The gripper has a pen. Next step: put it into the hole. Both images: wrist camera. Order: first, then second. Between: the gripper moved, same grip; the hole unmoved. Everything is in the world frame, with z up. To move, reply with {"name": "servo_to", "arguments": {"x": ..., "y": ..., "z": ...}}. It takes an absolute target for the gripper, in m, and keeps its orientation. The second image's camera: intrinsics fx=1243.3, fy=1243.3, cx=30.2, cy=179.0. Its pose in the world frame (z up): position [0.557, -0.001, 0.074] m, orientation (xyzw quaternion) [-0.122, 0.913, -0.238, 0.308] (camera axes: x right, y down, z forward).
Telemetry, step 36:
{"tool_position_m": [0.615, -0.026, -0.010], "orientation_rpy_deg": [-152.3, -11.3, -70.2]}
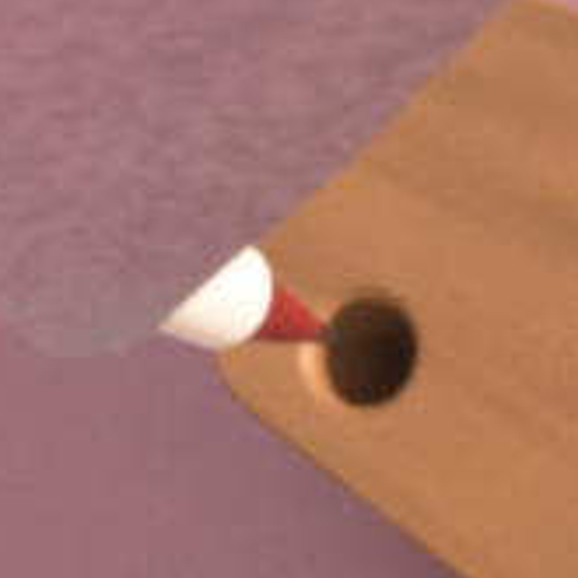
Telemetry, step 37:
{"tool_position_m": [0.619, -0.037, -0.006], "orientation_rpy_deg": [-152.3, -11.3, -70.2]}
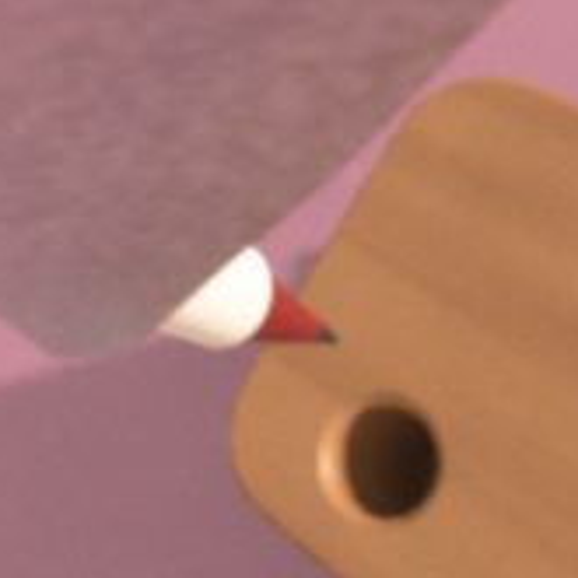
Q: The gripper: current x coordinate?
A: 0.619 m

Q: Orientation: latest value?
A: [-152.3, -11.3, -70.2]

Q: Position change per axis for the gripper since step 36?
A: [0.004, -0.011, 0.004]
